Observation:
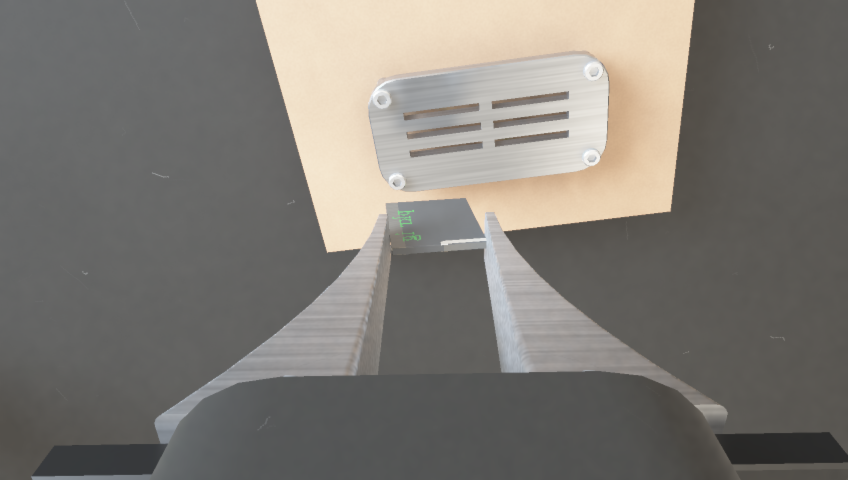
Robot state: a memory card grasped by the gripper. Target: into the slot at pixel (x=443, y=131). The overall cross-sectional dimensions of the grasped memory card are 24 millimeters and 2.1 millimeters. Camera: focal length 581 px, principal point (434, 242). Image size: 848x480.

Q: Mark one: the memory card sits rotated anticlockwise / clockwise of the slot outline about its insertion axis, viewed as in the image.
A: clockwise
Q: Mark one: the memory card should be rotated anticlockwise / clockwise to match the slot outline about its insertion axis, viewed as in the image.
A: anticlockwise
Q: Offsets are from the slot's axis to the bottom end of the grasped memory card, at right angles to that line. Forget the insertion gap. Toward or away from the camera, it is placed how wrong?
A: Too far away from the camera
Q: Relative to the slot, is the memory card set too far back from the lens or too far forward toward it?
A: Too far back from the lens, 10.8 mm.
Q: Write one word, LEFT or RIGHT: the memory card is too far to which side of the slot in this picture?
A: LEFT
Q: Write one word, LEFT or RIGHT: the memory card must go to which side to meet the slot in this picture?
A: RIGHT
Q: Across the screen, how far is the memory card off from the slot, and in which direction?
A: 6.8 mm to the left
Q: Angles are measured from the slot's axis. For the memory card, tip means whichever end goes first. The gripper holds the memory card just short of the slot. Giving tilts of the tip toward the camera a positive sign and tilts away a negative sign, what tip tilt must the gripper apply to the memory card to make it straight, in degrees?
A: +9°
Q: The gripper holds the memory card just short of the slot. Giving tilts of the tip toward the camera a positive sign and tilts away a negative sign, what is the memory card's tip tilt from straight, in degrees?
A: -9°
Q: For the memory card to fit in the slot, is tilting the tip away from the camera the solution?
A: No
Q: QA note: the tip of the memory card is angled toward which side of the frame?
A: Left
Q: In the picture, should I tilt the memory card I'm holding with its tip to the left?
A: No
